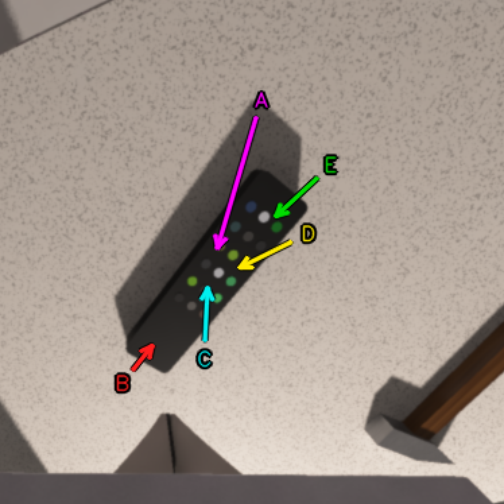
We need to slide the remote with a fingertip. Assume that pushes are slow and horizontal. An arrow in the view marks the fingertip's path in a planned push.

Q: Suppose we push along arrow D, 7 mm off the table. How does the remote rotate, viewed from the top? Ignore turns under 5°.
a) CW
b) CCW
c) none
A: b
